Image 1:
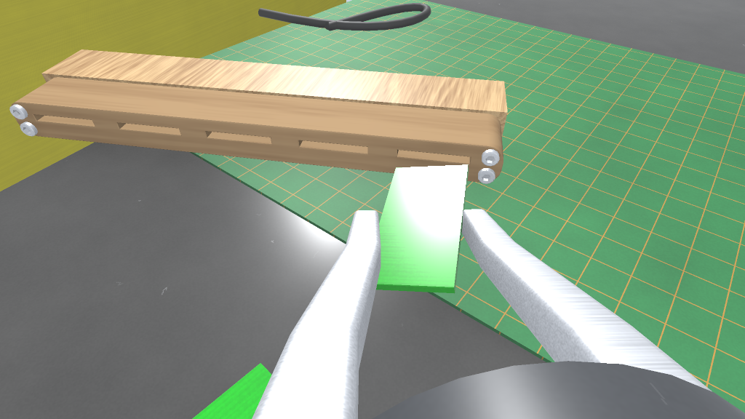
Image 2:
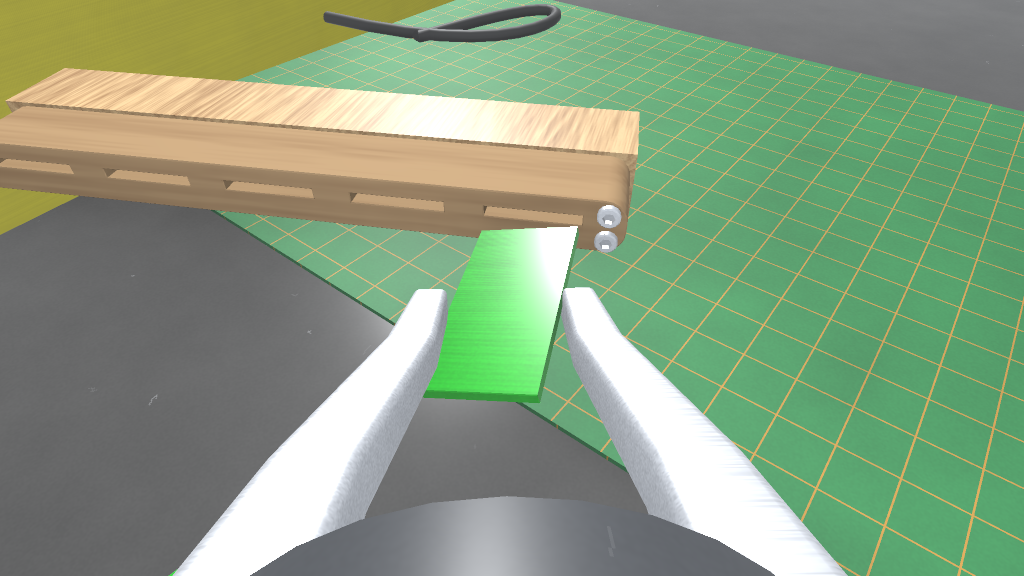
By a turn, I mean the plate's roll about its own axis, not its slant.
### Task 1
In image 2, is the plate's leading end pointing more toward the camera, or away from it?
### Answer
Away
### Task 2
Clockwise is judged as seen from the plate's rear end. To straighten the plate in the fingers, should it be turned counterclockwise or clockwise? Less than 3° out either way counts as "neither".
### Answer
Clockwise
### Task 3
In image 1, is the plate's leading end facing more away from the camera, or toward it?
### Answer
Away
